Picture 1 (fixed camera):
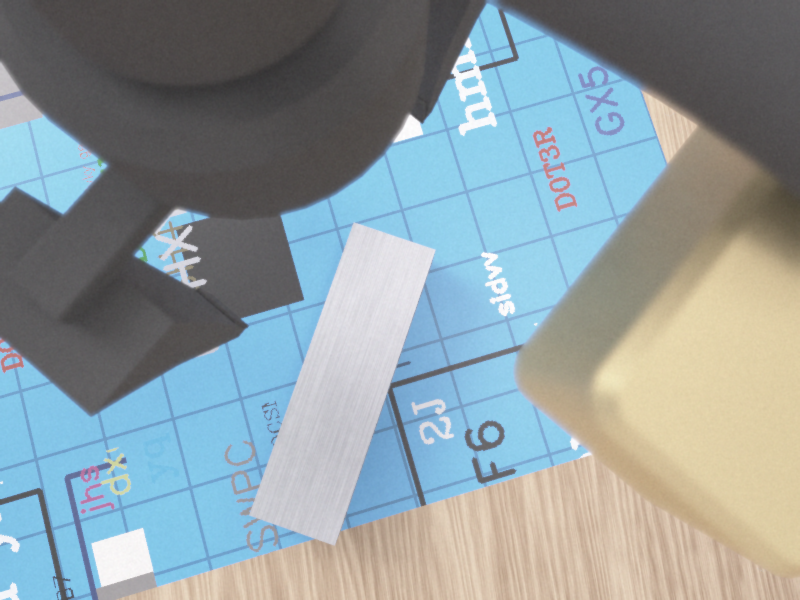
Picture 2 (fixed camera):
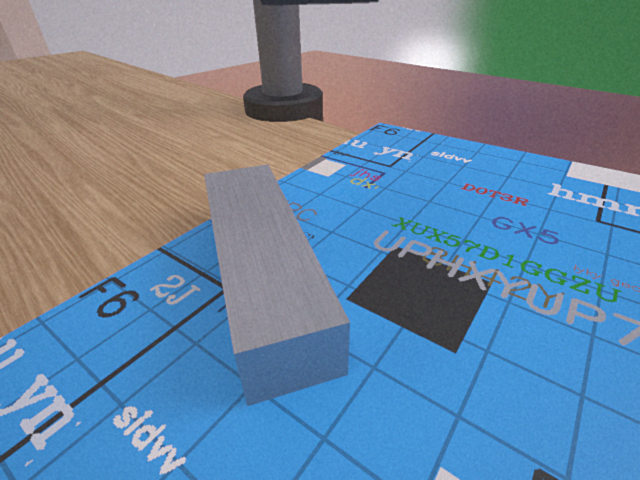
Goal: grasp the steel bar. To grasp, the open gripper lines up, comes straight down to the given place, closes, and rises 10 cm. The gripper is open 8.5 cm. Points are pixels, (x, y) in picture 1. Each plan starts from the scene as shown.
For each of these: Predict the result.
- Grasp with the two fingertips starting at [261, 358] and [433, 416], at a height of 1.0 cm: It's held firmly, and lifts cleanly.
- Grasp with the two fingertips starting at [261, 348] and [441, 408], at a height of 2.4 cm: It's held firmly, and lifts cleanly.
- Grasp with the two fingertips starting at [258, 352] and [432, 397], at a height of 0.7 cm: It's held firmly, and lifts cleanly.
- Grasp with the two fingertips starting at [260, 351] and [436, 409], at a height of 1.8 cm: It's held firmly, and lifts cleanly.
